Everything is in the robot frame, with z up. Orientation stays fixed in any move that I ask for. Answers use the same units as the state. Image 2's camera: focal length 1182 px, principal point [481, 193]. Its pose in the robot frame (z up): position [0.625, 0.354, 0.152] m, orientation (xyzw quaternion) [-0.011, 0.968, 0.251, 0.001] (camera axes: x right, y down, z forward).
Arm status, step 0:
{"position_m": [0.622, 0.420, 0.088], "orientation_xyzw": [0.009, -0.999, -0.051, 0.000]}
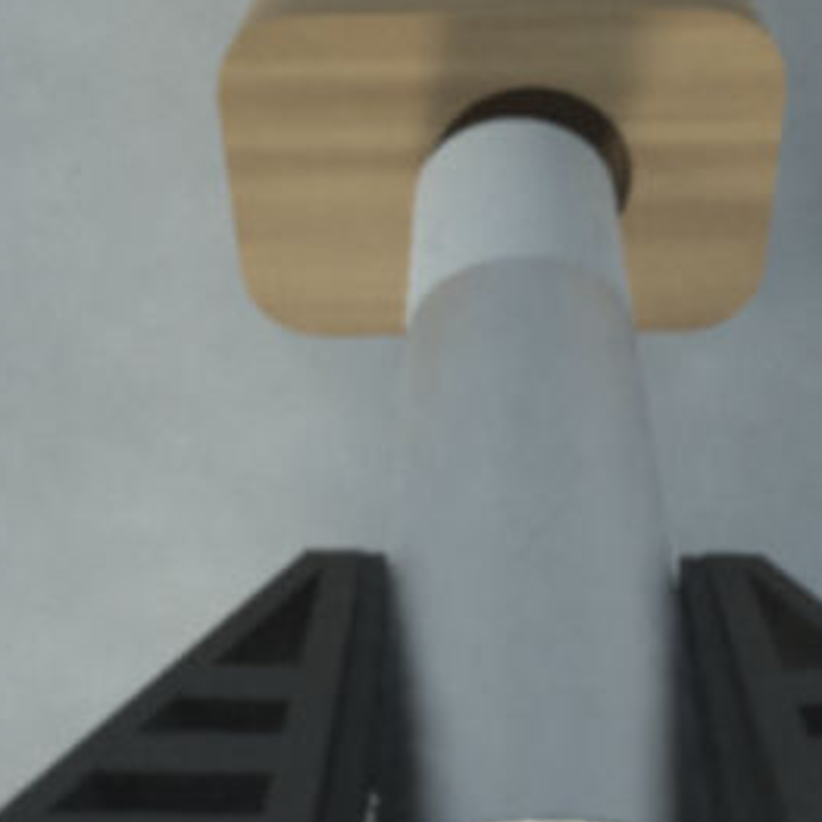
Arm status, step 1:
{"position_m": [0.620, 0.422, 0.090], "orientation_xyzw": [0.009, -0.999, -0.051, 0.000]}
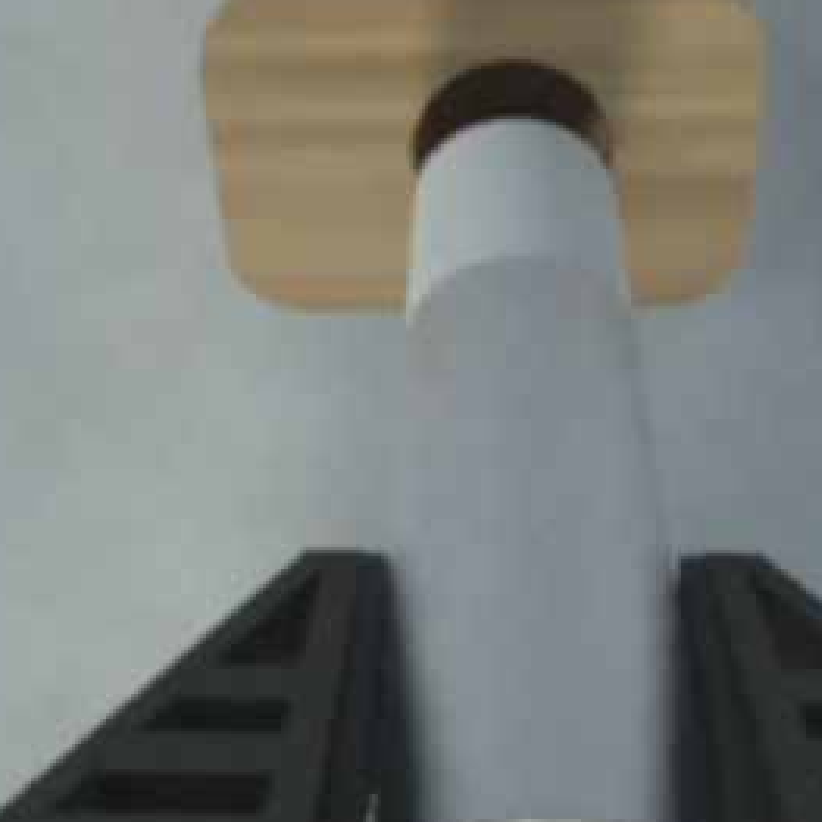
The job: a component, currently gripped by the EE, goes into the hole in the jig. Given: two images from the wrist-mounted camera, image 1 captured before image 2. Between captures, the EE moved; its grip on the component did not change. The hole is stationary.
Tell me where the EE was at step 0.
[0.622, 0.420, 0.088]
